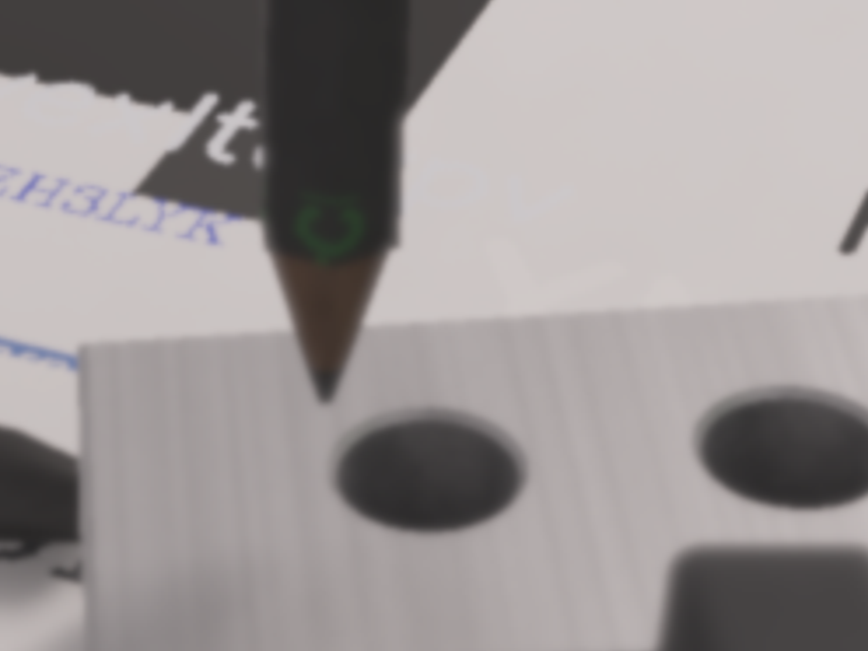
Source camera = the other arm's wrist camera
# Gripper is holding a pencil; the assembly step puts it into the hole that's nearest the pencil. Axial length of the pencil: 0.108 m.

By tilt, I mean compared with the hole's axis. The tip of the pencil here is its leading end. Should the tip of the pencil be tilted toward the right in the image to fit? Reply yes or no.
yes

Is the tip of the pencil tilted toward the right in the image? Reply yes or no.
no

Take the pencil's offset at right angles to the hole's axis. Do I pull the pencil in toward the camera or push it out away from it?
Push it out away from the camera, 3.2 mm.

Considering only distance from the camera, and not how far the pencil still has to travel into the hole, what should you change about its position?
Move it farther from the camera

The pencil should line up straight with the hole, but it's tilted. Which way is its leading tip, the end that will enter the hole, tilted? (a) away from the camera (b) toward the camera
b

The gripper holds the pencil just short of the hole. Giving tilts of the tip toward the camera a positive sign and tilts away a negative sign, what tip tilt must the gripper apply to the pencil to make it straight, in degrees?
-8°

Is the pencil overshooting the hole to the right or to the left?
left

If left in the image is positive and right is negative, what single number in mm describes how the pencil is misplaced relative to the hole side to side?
+6.1 mm

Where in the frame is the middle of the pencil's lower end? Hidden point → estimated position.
(325, 401)

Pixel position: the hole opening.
(427, 468)

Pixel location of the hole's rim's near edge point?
(428, 527)

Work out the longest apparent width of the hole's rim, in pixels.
184

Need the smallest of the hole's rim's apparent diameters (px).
114

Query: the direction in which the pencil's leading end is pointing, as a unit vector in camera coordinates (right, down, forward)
[0.03, 0.85, 0.52]

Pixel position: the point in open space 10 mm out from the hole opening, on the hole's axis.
(429, 337)

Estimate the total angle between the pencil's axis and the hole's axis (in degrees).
8
